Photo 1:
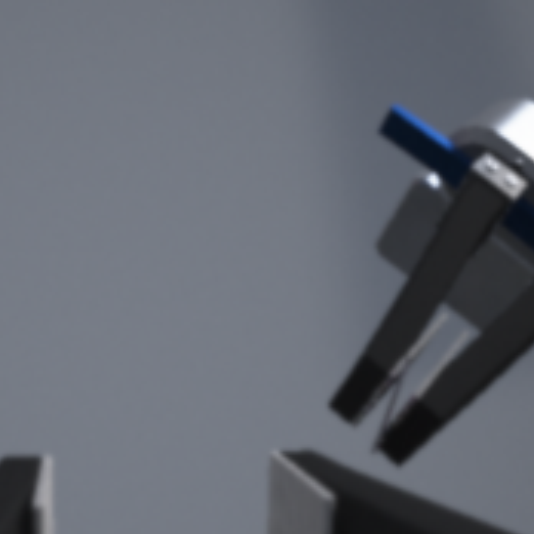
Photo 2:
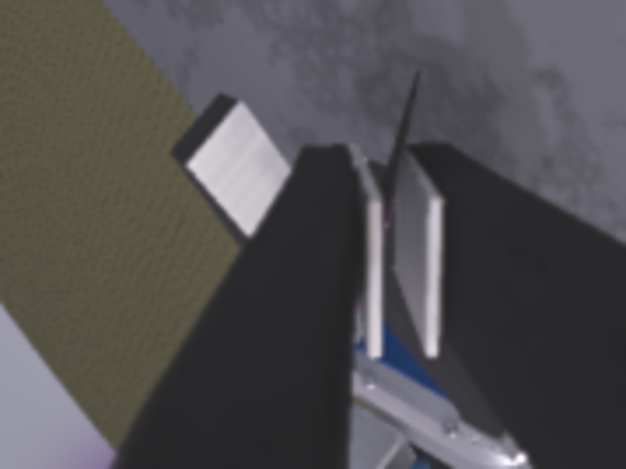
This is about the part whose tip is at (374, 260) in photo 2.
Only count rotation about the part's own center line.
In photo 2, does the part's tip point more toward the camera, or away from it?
away

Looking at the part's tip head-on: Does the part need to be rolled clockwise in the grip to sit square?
yes

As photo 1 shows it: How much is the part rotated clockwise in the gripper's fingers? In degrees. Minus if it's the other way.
-19

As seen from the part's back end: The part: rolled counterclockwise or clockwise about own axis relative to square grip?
clockwise

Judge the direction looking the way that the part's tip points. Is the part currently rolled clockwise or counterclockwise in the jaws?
clockwise
